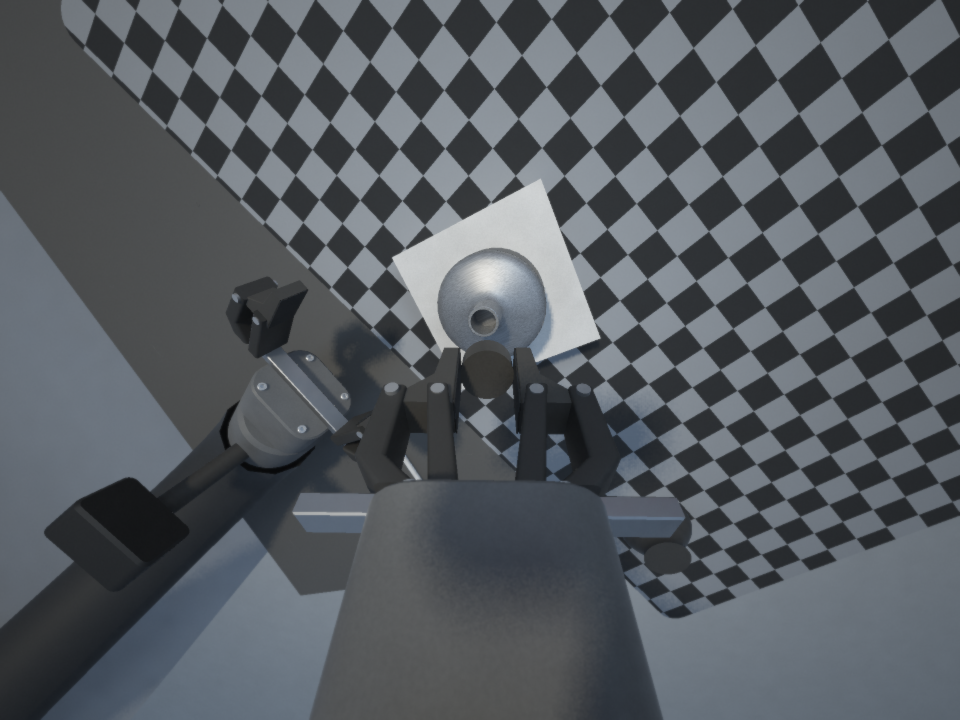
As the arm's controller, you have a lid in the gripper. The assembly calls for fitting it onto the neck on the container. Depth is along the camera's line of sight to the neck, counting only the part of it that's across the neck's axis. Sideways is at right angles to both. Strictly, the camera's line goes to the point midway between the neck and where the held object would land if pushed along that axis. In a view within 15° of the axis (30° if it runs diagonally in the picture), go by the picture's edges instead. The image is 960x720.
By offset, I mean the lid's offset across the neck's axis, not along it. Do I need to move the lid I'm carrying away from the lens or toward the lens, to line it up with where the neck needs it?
I need to move it toward the lens.
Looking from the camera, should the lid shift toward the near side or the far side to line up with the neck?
Near side
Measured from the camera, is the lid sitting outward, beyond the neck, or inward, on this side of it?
Outward
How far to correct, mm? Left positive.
9.0 mm
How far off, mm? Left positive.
-9.0 mm
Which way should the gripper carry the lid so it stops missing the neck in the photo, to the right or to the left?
It should carry it to the left.
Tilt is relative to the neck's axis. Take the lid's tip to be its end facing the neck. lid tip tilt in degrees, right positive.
-7
